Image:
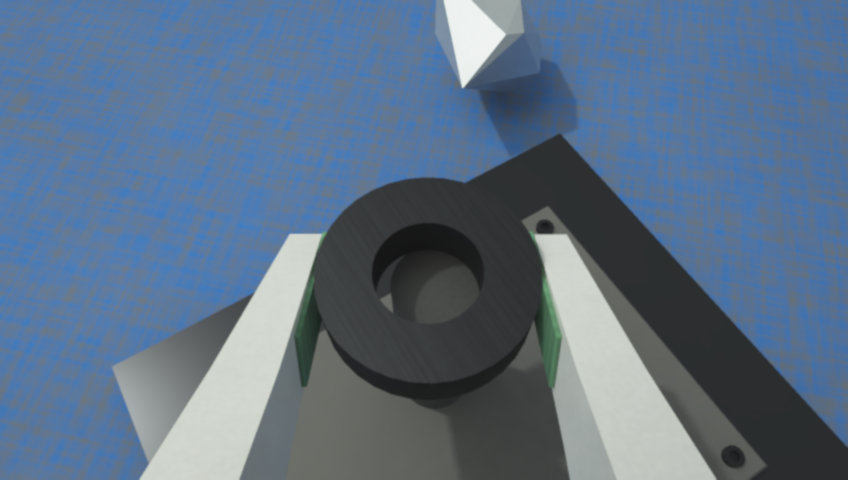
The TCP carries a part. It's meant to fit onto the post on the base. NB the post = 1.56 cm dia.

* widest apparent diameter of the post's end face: 94 px
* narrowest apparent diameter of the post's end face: 85 px
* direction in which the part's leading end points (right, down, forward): [0.00, 0.49, 0.87]
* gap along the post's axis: 0.0013 m
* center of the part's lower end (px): [427, 295]
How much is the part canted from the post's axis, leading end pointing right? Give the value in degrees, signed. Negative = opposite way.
0
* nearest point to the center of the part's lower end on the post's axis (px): [437, 281]
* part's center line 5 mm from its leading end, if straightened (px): [427, 282]
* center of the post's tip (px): [437, 285]
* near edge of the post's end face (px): [436, 329]
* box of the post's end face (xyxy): [390, 244, 484, 329]
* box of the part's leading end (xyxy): [322, 207, 533, 399]
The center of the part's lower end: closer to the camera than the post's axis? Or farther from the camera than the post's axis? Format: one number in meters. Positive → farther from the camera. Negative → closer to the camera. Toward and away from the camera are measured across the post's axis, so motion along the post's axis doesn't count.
-0.0026
